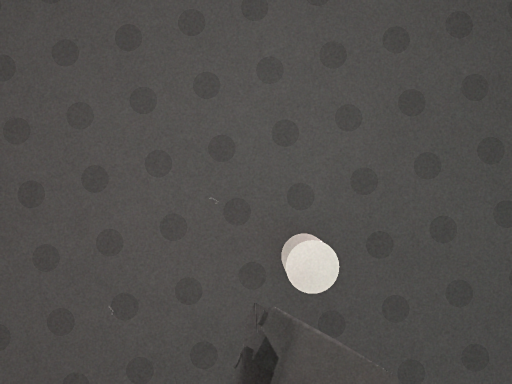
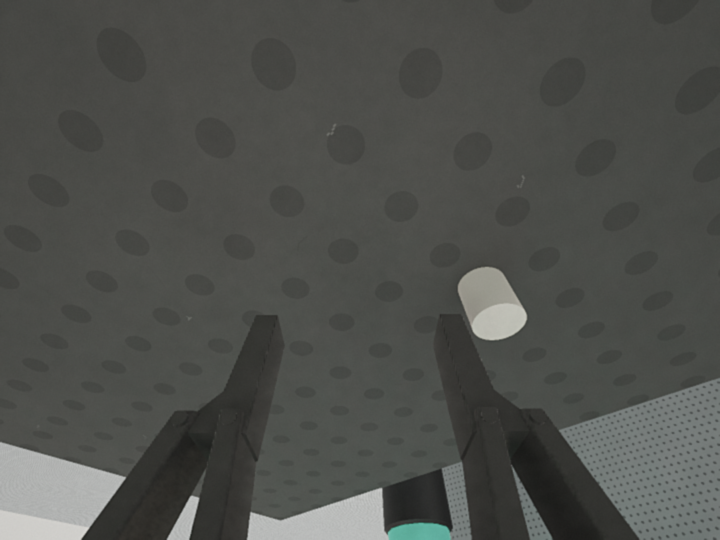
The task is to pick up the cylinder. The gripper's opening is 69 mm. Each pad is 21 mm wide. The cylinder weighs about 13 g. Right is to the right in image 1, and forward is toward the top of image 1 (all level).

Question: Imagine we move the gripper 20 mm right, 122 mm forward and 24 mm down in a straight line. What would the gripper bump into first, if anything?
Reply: Nothing
